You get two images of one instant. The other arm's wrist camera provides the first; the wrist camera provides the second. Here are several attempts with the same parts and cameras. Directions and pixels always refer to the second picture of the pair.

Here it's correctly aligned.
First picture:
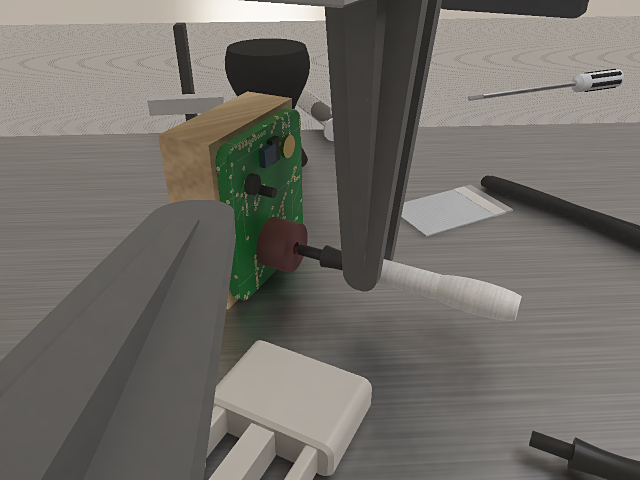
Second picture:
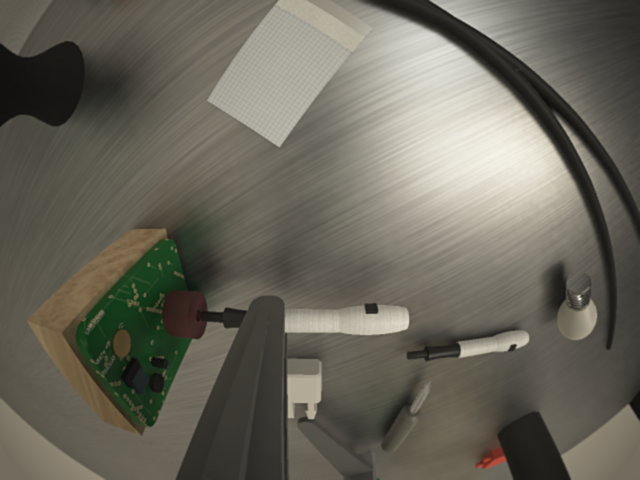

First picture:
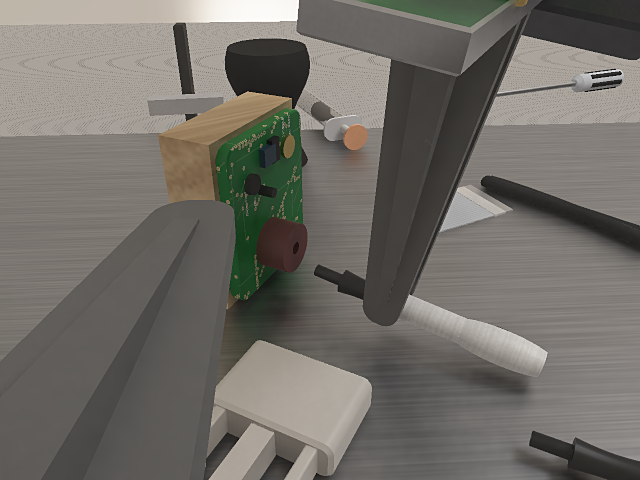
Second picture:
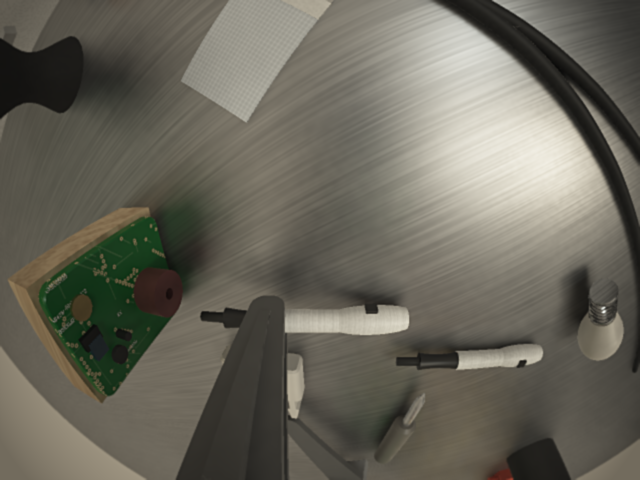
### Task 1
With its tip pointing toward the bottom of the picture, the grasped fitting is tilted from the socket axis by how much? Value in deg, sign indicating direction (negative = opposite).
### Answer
5
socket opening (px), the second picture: [169, 293]
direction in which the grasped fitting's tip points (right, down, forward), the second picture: [-1.00, 0.00, 0.00]
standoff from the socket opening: 11 mm

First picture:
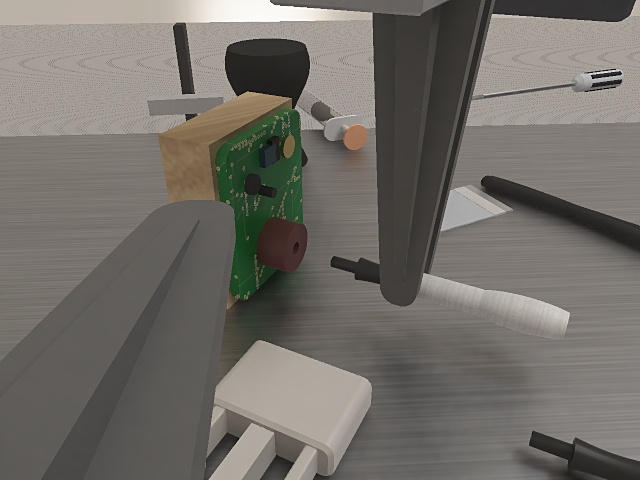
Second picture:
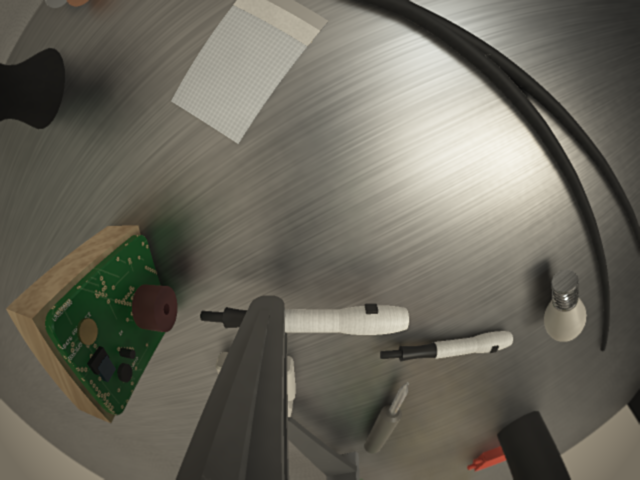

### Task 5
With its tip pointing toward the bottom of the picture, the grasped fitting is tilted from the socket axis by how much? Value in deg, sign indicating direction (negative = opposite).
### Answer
0
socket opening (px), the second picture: [166, 309]
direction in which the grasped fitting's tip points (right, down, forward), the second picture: [-1.00, 0.00, 0.00]
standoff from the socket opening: 14 mm
